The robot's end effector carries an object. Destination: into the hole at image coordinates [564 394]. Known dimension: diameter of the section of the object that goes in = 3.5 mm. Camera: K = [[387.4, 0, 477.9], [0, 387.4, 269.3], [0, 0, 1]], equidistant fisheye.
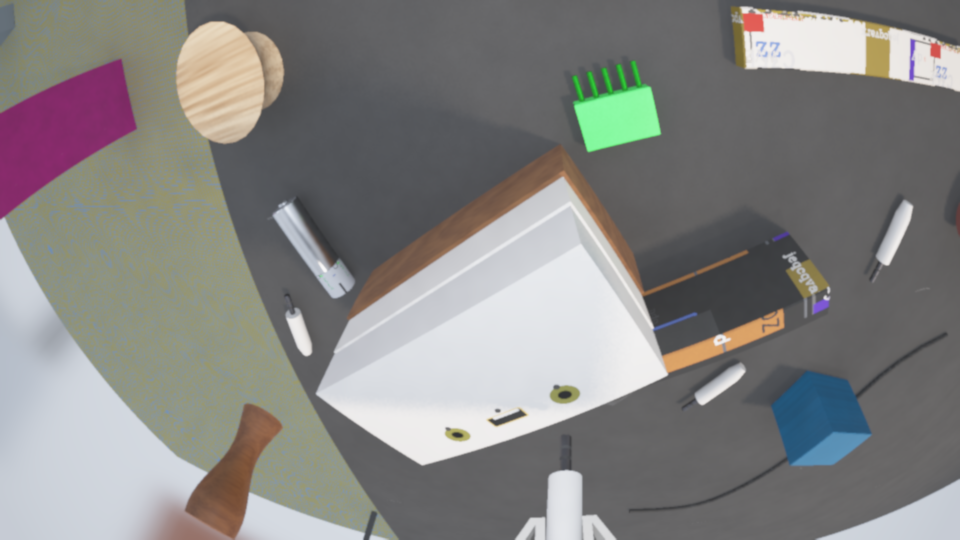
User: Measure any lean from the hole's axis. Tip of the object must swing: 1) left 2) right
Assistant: 1
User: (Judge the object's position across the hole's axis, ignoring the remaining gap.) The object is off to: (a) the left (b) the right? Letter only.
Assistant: a
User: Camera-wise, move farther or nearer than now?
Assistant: Nearer
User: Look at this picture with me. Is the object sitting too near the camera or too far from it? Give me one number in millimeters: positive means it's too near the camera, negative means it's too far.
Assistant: -9 mm
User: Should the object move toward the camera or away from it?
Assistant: toward
